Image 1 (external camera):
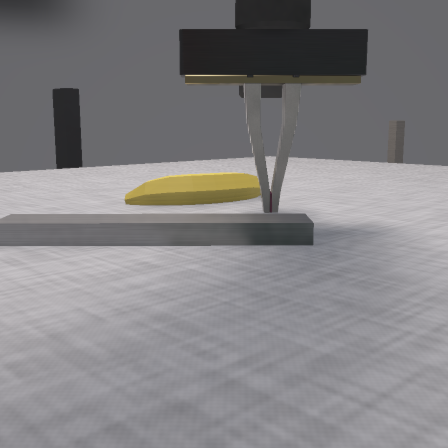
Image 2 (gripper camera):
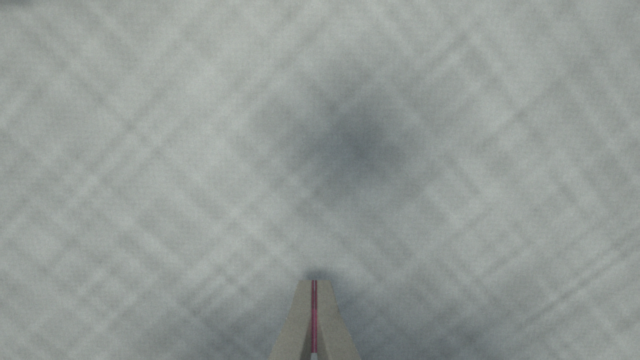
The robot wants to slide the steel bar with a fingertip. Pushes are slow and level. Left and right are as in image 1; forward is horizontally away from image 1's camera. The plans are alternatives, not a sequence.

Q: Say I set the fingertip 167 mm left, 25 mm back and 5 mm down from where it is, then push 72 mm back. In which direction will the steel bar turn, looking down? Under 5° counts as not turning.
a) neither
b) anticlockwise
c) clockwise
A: b

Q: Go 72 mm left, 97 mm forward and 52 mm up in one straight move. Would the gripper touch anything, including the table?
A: No

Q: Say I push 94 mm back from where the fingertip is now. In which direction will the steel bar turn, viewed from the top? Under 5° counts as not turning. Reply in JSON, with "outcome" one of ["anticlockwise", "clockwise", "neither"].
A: {"outcome": "clockwise"}

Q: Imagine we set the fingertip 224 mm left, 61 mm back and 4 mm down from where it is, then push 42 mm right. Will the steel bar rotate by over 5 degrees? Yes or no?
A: No

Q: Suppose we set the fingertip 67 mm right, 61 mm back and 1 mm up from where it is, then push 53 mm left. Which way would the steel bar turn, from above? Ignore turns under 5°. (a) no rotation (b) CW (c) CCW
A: a

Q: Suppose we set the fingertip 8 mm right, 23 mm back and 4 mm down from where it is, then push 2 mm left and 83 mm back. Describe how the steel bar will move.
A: It slides, and turns clockwise by about 30° (seen from above).
